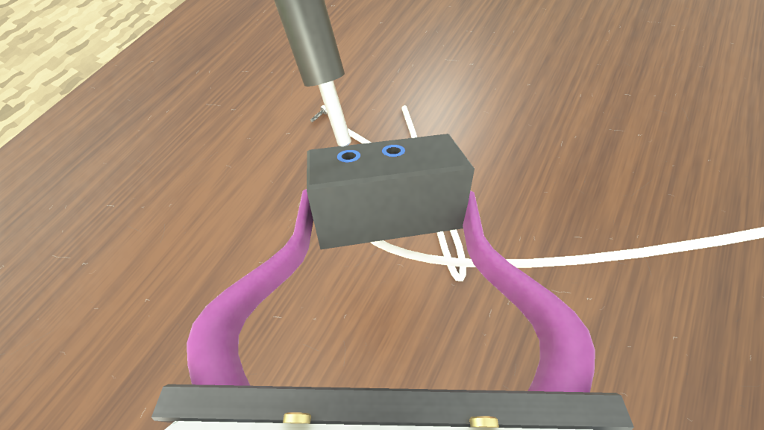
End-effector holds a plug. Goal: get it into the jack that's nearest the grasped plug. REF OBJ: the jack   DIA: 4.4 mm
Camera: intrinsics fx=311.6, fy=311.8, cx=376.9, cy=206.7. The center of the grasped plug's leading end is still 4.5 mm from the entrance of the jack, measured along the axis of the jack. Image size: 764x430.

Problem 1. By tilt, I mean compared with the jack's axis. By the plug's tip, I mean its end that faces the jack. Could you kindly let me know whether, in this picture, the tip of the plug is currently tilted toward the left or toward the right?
The tip is tilted toward the right.
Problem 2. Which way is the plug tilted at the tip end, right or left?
Right
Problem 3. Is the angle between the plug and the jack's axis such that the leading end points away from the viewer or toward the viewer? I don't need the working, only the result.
Toward
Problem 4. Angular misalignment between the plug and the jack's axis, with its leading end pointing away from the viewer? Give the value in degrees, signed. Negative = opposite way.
-7
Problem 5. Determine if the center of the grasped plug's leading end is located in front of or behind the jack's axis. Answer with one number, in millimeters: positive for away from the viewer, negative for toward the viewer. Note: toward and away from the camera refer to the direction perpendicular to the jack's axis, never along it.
-1.0
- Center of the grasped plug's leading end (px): (345, 144)
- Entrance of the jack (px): (348, 155)
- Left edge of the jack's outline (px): (341, 156)
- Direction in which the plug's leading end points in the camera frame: [0.23, 0.80, 0.55]
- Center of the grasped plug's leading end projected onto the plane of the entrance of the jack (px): (346, 157)
